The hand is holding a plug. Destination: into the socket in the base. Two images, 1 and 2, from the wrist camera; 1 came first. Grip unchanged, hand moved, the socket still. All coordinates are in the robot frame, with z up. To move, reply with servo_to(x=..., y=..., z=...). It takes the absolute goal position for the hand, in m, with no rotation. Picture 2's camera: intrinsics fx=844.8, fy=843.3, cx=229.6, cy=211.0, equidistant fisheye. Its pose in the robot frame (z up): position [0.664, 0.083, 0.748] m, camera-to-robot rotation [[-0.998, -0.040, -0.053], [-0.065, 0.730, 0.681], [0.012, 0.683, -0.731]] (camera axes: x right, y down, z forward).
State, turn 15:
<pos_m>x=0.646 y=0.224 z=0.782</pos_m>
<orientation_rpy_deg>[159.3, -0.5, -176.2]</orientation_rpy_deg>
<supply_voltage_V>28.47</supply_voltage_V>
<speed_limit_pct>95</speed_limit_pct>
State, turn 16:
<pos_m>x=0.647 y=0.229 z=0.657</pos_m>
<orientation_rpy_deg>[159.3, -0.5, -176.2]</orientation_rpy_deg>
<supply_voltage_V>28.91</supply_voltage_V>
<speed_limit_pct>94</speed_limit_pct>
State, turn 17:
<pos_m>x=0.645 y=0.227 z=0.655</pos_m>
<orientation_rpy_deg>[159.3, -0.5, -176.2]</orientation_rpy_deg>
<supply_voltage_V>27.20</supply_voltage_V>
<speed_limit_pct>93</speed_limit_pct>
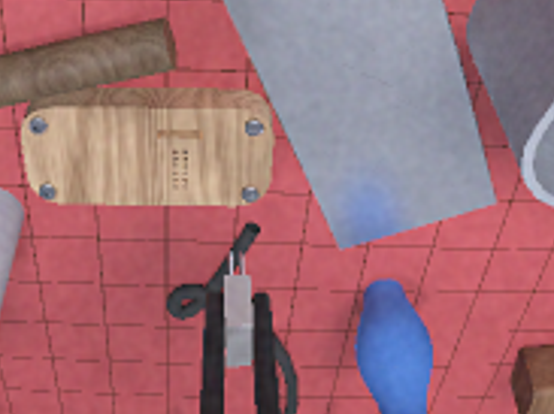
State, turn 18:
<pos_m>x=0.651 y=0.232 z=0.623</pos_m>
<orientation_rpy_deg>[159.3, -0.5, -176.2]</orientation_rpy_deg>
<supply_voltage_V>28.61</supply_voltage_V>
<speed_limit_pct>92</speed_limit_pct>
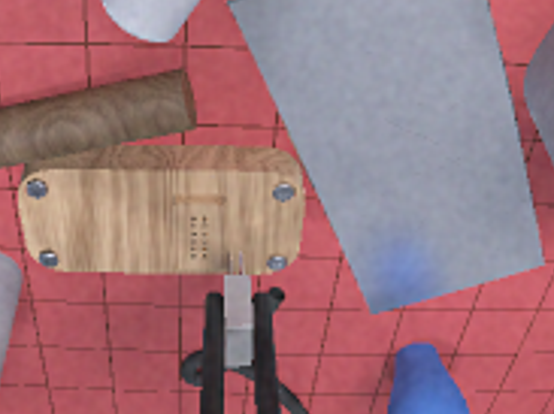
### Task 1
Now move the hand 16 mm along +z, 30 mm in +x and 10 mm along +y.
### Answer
servo_to(x=0.681, y=0.242, z=0.639)
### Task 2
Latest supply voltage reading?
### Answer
28.61 V
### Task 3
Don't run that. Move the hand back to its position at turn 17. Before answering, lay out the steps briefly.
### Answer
Now at x=0.651 y=0.232 z=0.623
Move by x=-0.006 y=-0.005 z=0.032
x: 0.651 - 0.006 = 0.645
y: 0.232 - 0.005 = 0.227
z: 0.623 + 0.032 = 0.655
Answer: servo_to(x=0.645, y=0.227, z=0.655)
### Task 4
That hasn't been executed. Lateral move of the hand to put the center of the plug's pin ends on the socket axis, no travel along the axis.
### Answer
servo_to(x=0.660, y=0.228, z=0.623)
